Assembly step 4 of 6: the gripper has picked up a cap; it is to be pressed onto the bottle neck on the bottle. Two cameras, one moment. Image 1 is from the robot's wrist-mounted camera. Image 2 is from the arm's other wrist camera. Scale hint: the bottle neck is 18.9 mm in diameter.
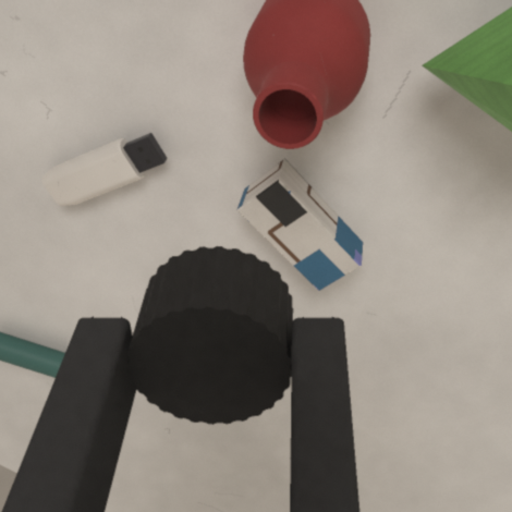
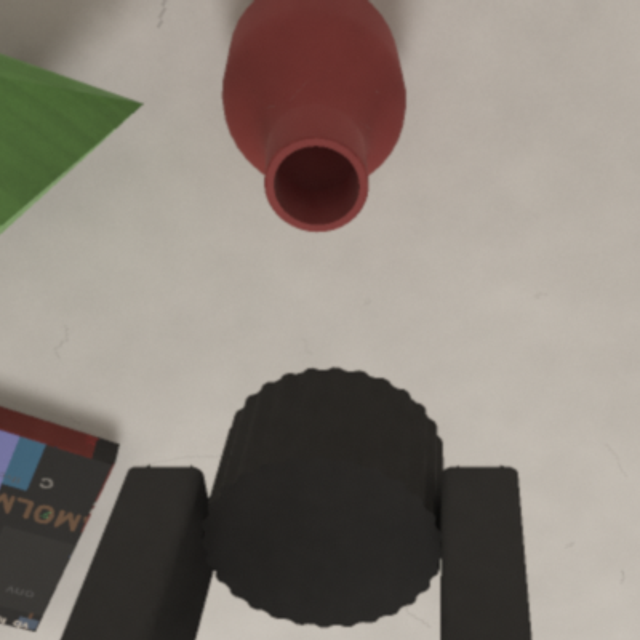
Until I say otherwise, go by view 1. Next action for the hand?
Tilt the cap's tail end 6° left and 2° farther from the camera, pivoting on its leading end. Shift the cap 1.4 mm right and 1.4 mm closer to the camera. Then slide it straight on.
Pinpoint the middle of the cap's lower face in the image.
(219, 306)
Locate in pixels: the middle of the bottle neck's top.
(287, 117)
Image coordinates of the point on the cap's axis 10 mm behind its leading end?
(213, 346)
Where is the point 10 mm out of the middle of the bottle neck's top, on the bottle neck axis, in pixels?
(282, 133)
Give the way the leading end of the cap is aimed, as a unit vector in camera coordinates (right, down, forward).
[0.00, -0.59, 0.81]
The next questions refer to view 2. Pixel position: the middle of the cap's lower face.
(336, 454)
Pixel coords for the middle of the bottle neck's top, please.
(316, 186)
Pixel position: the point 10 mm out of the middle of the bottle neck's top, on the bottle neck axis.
(317, 211)
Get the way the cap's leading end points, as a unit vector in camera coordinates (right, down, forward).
[0.00, -0.59, 0.81]
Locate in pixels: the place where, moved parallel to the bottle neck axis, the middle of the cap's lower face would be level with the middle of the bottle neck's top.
(326, 181)
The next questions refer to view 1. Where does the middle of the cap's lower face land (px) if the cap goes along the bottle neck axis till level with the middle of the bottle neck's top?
(280, 120)
